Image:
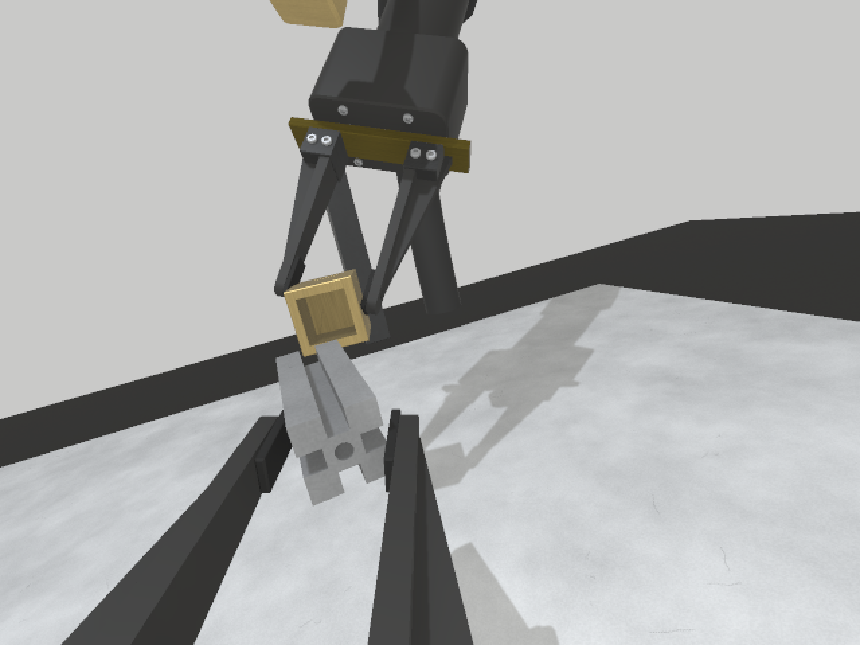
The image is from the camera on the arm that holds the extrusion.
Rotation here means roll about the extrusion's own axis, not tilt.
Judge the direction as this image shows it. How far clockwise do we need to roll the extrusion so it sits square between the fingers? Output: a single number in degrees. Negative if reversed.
12
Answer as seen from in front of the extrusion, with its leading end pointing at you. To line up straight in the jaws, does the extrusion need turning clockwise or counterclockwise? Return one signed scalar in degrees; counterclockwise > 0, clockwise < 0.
12
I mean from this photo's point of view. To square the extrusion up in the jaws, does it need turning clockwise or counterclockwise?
clockwise
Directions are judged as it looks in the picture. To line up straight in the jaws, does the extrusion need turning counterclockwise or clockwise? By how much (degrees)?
clockwise, 12°
